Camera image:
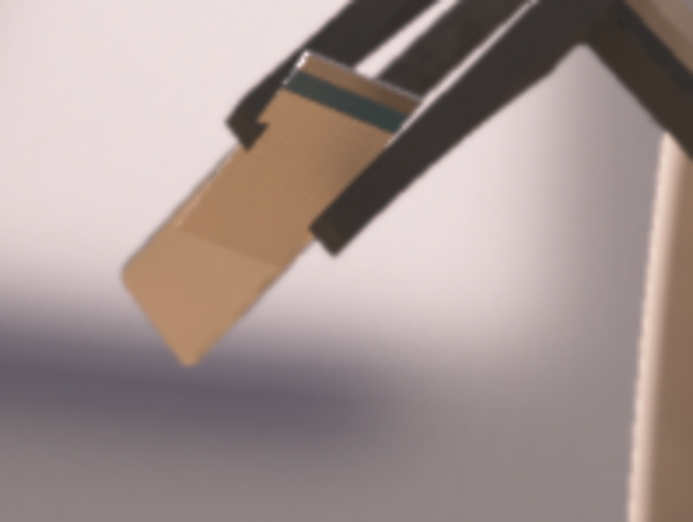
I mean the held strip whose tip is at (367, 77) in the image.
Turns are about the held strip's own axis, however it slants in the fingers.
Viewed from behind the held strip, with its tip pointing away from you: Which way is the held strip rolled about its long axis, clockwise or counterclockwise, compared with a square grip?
Clockwise
